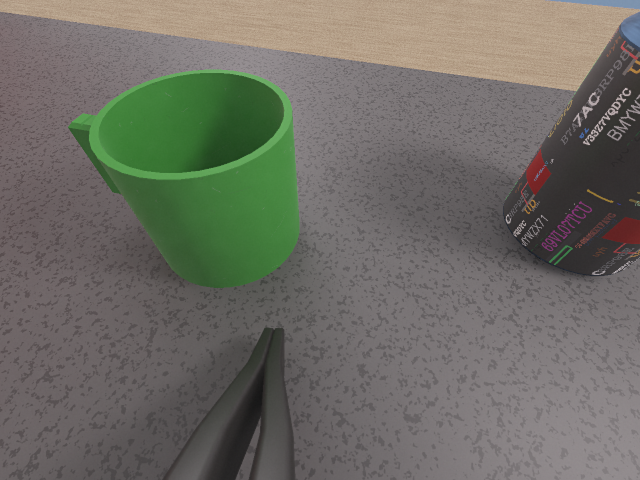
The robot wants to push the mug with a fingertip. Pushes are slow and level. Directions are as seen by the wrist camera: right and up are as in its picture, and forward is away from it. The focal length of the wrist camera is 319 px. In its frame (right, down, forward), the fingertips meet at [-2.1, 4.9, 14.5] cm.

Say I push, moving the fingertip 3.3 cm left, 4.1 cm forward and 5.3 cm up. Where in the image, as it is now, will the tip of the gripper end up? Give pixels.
[228, 233]

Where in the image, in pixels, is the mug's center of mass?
[210, 189]

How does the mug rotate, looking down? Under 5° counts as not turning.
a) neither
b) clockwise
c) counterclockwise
a

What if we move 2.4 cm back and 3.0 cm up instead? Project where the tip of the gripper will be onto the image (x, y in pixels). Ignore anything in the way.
[265, 292]

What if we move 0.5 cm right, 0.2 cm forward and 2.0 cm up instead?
[286, 304]

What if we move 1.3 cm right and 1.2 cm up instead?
[303, 323]

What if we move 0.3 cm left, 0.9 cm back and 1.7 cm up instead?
[264, 315]
